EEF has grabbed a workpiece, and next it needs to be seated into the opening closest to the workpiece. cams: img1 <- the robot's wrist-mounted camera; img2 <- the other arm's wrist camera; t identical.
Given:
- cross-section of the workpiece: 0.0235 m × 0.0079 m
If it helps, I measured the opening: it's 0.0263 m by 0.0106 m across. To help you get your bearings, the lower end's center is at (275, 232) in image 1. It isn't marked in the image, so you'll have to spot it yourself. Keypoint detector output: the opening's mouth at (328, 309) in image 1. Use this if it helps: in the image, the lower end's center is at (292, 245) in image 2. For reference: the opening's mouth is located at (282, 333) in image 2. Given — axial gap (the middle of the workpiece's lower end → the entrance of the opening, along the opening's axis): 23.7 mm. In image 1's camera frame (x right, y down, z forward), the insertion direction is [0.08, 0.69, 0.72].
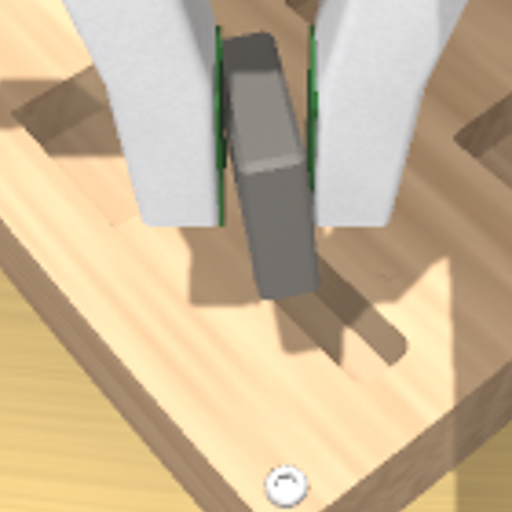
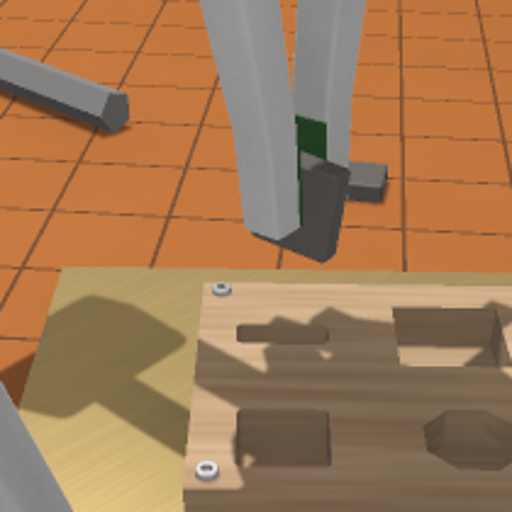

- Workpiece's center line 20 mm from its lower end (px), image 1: (260, 123)
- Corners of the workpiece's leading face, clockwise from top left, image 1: (240, 177), (284, 169), (314, 290), (266, 300)
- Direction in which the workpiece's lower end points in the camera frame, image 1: [0.14, 0.76, 0.64]
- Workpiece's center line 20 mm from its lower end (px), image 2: (303, 176)
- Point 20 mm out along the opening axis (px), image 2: (283, 270)
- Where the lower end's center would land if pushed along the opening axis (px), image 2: (291, 320)
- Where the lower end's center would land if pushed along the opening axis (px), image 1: (279, 325)
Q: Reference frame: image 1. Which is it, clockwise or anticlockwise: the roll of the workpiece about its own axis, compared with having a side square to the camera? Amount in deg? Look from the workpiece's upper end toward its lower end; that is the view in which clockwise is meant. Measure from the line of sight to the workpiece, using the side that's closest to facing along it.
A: Anticlockwise, 4°
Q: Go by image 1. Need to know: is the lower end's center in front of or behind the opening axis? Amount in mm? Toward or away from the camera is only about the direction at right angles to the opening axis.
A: In front, 3 mm
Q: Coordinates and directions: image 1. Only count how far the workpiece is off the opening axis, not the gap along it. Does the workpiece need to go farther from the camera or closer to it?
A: Farther from the camera, by 3 mm.
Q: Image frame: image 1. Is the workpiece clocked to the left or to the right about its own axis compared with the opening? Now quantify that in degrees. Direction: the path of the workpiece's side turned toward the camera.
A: Left, 29°
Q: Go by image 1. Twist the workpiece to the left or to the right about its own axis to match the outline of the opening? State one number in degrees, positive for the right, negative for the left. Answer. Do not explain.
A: 29
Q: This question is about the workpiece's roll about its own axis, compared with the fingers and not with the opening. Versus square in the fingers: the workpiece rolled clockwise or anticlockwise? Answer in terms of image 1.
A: Anticlockwise
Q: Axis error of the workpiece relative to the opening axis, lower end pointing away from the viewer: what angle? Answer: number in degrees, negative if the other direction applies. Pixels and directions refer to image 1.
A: -6
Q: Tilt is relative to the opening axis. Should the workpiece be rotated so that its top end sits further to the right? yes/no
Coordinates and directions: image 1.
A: yes
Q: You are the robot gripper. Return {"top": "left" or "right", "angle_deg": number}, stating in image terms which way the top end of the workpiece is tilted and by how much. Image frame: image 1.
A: {"top": "left", "angle_deg": 4}
